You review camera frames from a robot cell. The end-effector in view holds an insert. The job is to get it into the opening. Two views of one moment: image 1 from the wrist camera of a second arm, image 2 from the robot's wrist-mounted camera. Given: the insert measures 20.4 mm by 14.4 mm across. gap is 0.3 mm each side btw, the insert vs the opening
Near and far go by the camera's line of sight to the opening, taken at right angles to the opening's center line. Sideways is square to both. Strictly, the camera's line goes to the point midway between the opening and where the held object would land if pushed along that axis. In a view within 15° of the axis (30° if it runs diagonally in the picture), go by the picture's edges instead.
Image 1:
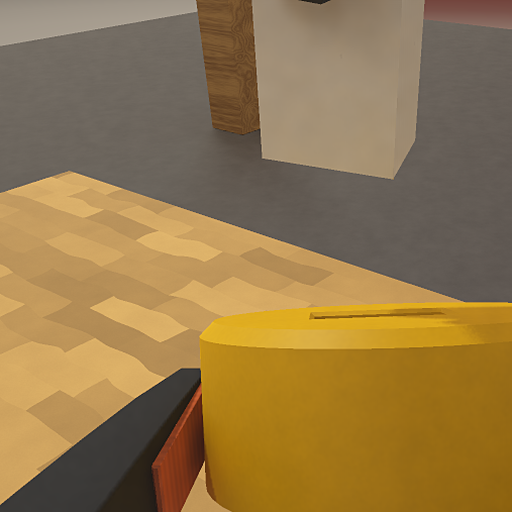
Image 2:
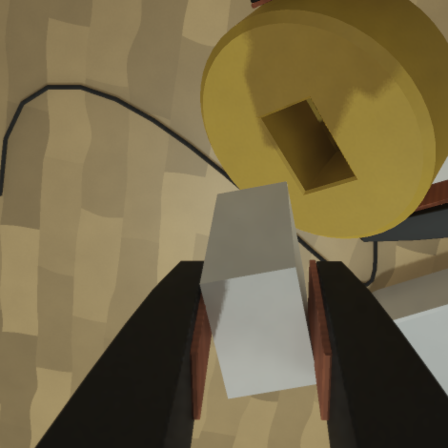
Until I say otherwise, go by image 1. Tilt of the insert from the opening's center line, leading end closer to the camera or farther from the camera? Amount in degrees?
Farther, 34 degrees
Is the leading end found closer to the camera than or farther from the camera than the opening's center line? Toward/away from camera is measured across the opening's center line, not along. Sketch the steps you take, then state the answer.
Image 1: leading end at (341, 148), opening at (381, 312)
Image 2: leading end at (261, 233), opening at (306, 148)
Let g be the gap along the axis, d the offset away from image 1's camera, and s the offset to the right in image 1
s ≈ -5.5 mm
In image 1 it looks 25.8 mm out along the axis: 1.0 g + 0.07 d = 25.8
In image 2 it looks 19.5 mm out along the axis: 0.66 g + 0.67 d - 0.34 s = 19.5
Solving: g = 25.7 mm, d = 1.0 mm
Answer: Farther
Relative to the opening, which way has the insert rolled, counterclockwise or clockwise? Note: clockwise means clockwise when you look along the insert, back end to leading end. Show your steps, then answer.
Across its leading end, its midline runs from (279, 139) to (404, 158)
Matched to the opening, that would run from (275, 148) to (406, 149)
So it's rolled about 20° clockwise
Answer: Clockwise
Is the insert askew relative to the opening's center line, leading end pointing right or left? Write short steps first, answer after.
Leading end at (341, 148)
20 mm back along its center line: (341, 16)
If it were straight, that would be at (336, 18)
The difference has a component of 6.5 px right
At about 6.8 px/mm, that's 6.5 / 6.8 = 1.0 mm
Its back end leans asin(1.0 / 20) = 3° that way, so its leading end points left
Answer: Left
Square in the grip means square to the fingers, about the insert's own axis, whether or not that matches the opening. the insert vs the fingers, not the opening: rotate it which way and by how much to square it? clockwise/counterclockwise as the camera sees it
clockwise, 11°
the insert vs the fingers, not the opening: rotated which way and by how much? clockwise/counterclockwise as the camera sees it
counterclockwise, 11°
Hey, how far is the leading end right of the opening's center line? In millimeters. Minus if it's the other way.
-5.5
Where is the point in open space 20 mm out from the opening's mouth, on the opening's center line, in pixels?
(377, 184)
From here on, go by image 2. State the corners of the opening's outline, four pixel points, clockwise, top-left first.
(259, 119), (308, 99), (354, 177), (304, 192)
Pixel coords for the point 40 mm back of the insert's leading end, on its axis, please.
(260, 328)
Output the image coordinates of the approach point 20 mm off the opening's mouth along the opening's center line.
(265, 195)
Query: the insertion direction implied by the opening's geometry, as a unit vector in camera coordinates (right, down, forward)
[0.47, -0.56, 0.68]
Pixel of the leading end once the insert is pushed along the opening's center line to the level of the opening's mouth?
(313, 168)
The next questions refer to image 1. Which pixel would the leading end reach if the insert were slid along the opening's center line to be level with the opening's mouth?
(346, 313)
